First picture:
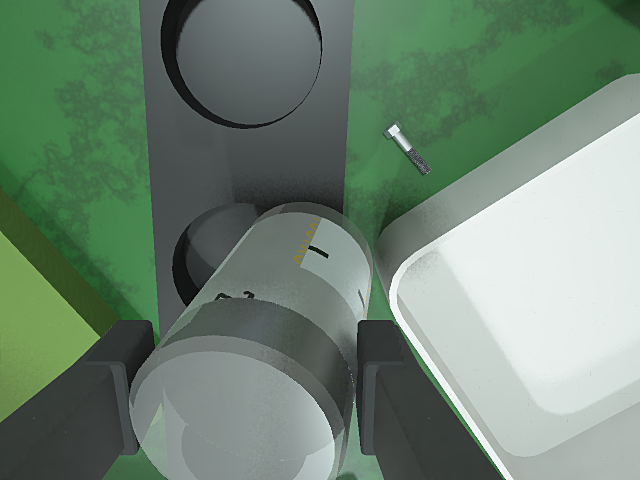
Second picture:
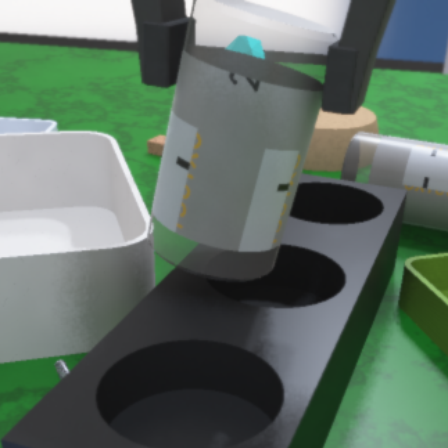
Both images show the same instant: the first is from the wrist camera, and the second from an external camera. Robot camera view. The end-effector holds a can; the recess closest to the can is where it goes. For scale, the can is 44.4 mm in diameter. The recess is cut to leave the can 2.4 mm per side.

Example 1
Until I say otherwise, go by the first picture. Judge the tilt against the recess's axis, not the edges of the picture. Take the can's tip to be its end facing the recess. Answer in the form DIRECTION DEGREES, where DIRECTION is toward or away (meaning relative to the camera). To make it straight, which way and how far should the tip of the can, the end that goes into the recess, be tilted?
away 8

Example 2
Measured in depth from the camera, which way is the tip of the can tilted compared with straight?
Toward the camera

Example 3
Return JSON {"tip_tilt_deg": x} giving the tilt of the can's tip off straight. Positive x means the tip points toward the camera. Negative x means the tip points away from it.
{"tip_tilt_deg": 8}

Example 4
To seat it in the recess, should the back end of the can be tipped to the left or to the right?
right

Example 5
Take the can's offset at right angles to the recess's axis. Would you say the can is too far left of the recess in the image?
No

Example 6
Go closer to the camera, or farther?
Farther.
